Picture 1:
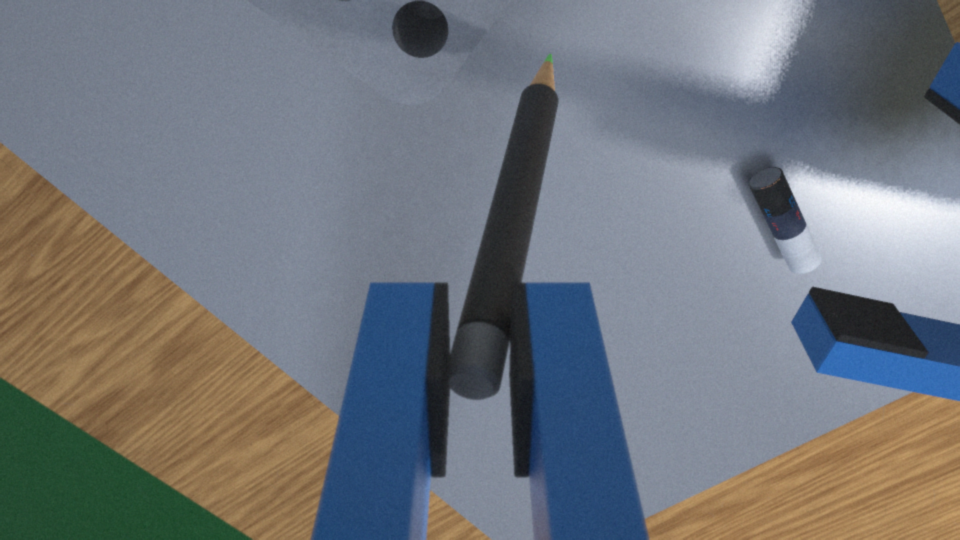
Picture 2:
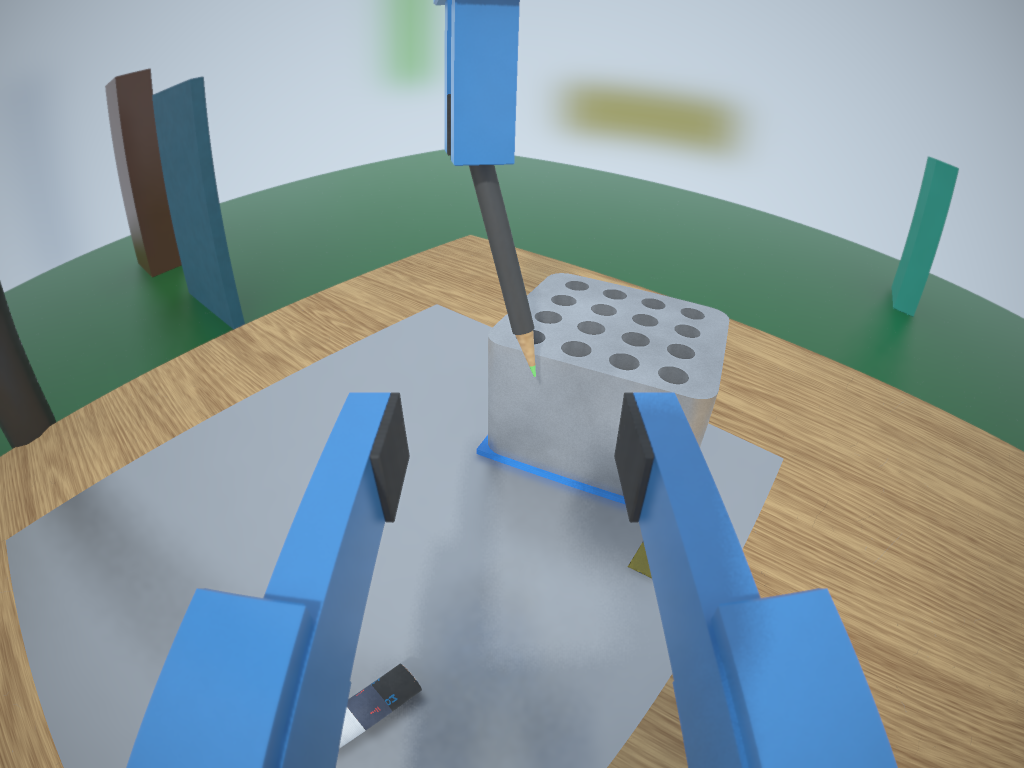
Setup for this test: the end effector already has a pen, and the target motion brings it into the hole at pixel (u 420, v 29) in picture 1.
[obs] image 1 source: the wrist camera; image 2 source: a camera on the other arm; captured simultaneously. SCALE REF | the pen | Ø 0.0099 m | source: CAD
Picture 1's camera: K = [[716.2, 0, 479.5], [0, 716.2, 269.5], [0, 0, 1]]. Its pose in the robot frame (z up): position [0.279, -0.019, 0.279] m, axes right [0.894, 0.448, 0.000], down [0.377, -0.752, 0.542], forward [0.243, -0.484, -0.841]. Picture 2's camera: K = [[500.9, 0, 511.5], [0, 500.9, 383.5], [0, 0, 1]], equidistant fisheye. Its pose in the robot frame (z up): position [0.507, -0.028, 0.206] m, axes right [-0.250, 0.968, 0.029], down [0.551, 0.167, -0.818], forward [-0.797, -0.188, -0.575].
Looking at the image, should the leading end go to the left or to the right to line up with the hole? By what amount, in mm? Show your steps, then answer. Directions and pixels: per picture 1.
Leading end at (550, 55), hole at (420, 29)
Gap along the axis ≈ 0.3 mm
Pushed straight in, it lands at (550, 55)
Its miss has a component of 129.0 px to the right
Scale that way ≈ 3.62 px/mm
Offset = 129.0 / 3.62 = 35.6 mm
Answer: Left, 35.6 mm
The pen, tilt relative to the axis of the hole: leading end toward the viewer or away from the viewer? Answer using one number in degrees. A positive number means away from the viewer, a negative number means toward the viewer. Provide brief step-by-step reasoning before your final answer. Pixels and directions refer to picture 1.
Leading end at (550, 55)
50 mm back along its center line: (524, 164)
If it were straight, that would be at (568, 121)
The difference has a component of 46.1 px away from the viewer
At about 4.15 px/mm, that's 46.1 / 4.15 = 11.1 mm
Its back end leans asin(11.1 / 50) = 13° that way, so its leading end points toward the viewer
Answer: -13
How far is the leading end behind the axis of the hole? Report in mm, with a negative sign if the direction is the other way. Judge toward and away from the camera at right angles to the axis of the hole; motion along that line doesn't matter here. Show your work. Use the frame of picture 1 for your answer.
Picture 1: leading end at (550, 55), hole at (420, 29)
Picture 2: leading end at (534, 376), hole at (530, 336)
Let g be the gap along the axis, d the offset away from picture 1's camera, and s the offset to the right in picture 1
s ≈ 35.7 mm
In picture 1 it looks -4.2 mm out along the axis: 0.26 g + 0.91 d - 0.32 s = -4.2
In picture 2 it looks -17.7 mm out along the axis: 0.87 g - 0.15 d - 0.47 s = -17.7
Solving: g = 0.3 mm, d = 7.9 mm
Answer: 7.9
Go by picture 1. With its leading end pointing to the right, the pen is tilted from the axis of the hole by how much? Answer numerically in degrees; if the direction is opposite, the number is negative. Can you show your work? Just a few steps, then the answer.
Leading end at (550, 55)
50 mm back along its center line: (524, 164)
If it were straight, that would be at (568, 121)
The difference has a component of 43.0 px to the left
At about 4.44 px/mm, that's 43.0 / 4.44 = 9.7 mm
Its back end leans asin(9.7 / 50) = 11° that way, so its leading end points to the right
Answer: 11
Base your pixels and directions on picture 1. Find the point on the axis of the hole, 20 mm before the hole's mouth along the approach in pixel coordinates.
(414, 50)
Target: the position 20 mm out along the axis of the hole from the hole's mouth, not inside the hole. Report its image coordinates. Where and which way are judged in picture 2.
(532, 301)
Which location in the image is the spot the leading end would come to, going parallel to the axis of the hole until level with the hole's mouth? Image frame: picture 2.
(534, 376)
